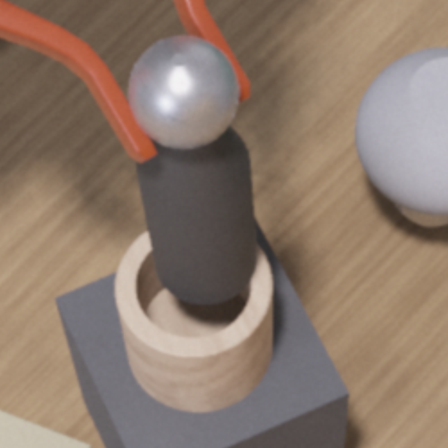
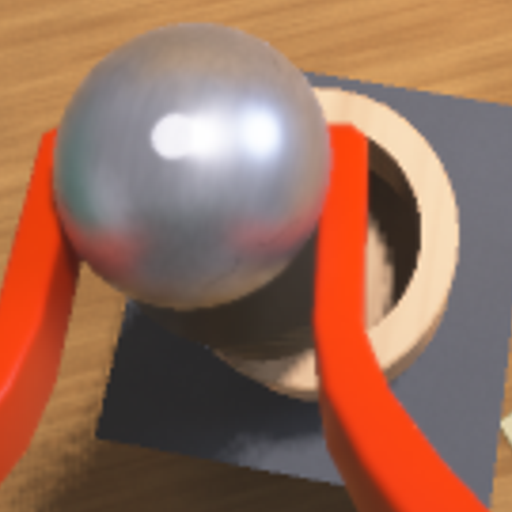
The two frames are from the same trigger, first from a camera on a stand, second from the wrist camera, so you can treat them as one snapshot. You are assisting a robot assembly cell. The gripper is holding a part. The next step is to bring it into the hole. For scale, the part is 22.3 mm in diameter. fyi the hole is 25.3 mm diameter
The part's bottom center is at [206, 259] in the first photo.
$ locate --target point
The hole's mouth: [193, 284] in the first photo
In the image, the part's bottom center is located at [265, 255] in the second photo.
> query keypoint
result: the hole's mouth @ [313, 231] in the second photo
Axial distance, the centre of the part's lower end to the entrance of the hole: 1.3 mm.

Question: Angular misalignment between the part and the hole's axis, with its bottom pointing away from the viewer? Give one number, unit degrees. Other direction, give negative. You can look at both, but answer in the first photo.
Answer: -1
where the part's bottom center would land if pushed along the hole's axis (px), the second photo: [267, 257]
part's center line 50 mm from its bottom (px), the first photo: [188, 131]
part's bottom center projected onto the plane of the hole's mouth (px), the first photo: [206, 262]
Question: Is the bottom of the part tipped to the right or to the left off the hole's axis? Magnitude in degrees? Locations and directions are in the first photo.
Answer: right, 1 degree
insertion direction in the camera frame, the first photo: [0.03, 0.35, 0.94]
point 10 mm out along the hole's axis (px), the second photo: [307, 217]
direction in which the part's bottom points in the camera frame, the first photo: [0.05, 0.37, 0.93]
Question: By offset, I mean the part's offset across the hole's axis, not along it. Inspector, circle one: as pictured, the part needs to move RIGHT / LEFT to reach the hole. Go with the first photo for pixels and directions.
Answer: Left
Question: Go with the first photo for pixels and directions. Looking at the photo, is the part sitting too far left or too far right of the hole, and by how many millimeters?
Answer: Too far right, 3.2 mm
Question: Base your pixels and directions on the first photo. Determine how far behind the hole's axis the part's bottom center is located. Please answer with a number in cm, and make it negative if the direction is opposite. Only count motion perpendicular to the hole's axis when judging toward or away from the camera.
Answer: 0.50
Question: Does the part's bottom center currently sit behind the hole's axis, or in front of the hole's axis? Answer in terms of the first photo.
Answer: behind
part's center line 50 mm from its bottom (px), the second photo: [214, 188]
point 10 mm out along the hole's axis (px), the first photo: [191, 262]
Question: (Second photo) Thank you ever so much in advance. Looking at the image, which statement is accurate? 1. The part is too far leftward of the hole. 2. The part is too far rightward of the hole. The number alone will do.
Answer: 1
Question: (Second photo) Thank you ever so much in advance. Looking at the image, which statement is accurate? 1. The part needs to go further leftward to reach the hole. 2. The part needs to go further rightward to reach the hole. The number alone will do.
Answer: 2
